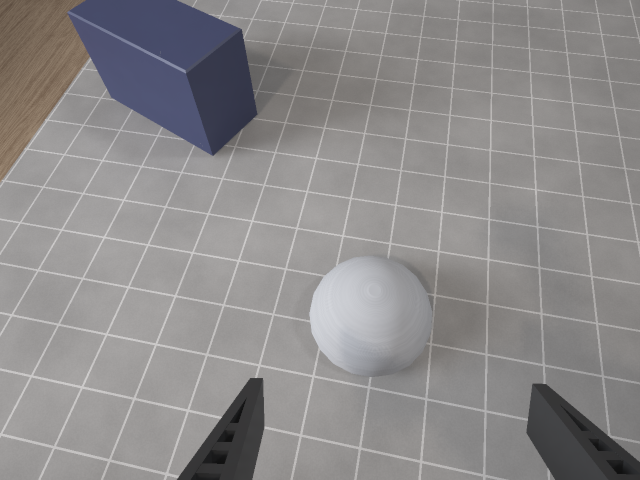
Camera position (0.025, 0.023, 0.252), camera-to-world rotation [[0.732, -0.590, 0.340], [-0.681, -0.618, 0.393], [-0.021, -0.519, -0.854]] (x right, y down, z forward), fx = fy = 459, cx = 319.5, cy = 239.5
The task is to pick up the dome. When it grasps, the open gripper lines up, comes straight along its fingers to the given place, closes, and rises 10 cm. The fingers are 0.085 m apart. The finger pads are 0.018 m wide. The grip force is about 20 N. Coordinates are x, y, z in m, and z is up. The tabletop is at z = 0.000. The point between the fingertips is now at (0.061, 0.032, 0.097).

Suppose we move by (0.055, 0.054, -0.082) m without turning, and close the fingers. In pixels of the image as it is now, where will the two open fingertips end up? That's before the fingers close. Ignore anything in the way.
(297, 292) and (449, 295)

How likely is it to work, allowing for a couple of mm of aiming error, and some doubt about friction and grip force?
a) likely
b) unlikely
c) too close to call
a

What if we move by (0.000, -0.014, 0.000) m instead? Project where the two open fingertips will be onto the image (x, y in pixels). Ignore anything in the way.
(292, 436) and (568, 443)

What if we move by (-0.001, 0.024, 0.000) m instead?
(217, 353) and (467, 357)

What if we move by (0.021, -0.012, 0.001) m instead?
(335, 384) and (598, 389)

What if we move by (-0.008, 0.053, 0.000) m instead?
(153, 308) and (387, 312)

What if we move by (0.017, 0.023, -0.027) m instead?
(268, 344) and (479, 347)

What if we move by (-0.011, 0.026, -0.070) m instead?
(229, 409) and (411, 413)
